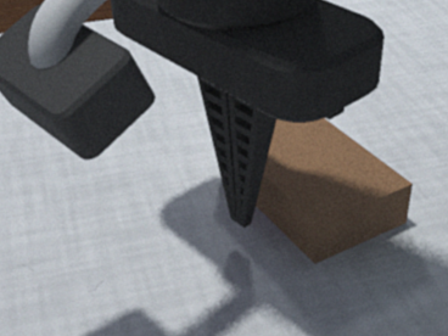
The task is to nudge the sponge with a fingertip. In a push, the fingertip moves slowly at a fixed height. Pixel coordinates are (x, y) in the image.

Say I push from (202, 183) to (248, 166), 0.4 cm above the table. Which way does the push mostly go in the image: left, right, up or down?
right

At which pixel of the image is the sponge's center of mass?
(310, 177)

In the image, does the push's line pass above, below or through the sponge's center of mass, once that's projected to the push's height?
Above it

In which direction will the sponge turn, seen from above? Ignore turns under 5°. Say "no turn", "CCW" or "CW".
CW
